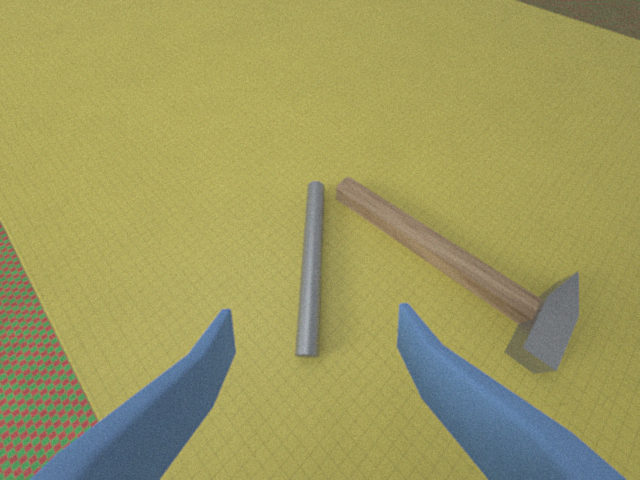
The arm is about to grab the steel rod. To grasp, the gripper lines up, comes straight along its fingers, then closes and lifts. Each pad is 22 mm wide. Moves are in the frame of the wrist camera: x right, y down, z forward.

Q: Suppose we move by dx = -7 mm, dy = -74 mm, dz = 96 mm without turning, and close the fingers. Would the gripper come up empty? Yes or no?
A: Yes

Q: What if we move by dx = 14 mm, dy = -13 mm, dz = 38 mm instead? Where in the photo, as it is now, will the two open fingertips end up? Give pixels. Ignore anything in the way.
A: (280, 287) and (403, 283)

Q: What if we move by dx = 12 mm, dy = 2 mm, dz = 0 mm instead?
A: (260, 336) and (424, 331)

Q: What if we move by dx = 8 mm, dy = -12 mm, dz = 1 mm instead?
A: (251, 303) and (414, 298)
